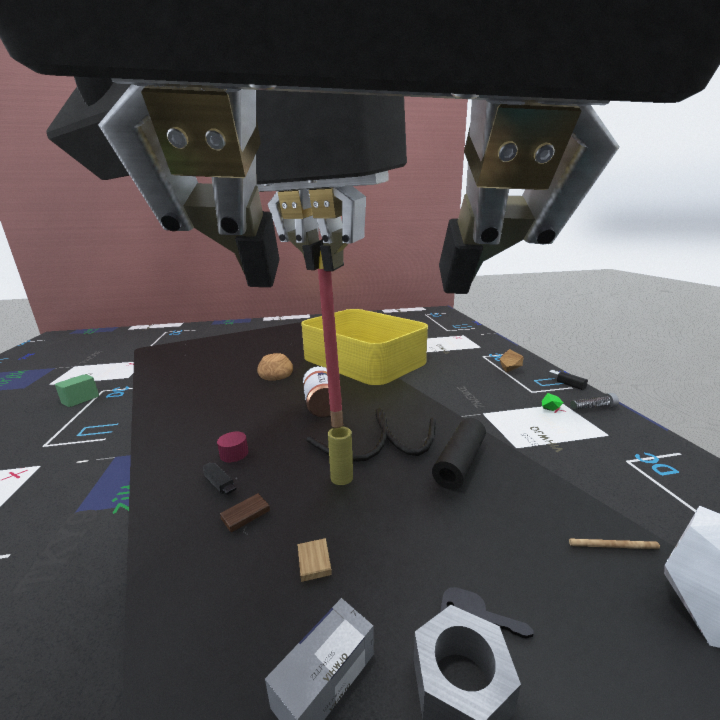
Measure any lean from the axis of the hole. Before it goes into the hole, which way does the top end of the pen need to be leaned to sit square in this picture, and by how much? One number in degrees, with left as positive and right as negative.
-1.6°

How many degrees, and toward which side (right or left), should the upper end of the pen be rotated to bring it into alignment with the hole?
1.6° to the right

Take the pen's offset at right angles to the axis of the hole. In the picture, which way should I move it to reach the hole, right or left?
right

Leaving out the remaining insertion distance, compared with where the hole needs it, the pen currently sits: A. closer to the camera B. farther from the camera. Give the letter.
B

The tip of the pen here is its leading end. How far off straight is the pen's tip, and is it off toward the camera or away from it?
7.3°, toward the camera

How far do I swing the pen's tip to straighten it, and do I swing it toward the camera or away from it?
7.3°, away from the camera

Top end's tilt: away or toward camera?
away
